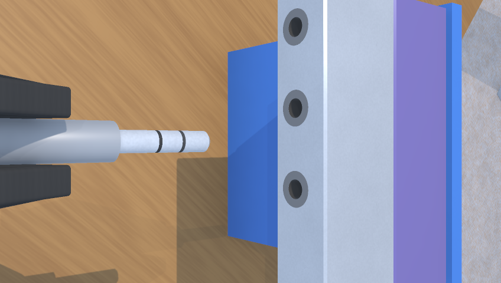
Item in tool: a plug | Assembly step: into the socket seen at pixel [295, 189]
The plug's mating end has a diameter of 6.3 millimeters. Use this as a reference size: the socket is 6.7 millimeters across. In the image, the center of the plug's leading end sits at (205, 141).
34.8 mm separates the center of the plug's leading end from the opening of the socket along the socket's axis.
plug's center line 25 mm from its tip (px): (129, 141)
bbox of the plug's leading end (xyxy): [201, 134, 209, 148]
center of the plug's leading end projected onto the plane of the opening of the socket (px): (291, 141)
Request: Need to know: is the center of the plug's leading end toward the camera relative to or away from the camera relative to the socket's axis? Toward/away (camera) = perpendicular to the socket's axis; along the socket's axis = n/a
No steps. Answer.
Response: away
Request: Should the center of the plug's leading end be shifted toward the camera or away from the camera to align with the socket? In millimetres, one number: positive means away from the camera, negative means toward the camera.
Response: -1
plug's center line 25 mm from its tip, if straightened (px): (129, 141)
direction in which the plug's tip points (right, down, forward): [0.79, 0.00, 0.62]
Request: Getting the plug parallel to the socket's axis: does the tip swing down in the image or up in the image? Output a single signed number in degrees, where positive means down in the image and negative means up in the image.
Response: 0
